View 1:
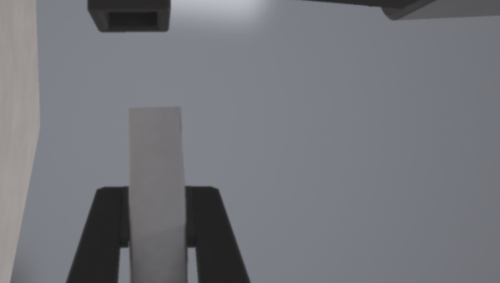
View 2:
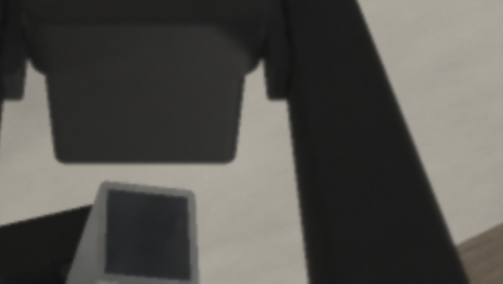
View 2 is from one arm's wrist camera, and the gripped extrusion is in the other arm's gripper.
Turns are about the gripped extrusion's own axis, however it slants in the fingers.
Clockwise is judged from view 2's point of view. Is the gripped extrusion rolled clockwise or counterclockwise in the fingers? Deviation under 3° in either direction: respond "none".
none
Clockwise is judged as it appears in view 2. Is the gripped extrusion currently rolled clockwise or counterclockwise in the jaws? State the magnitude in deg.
0°
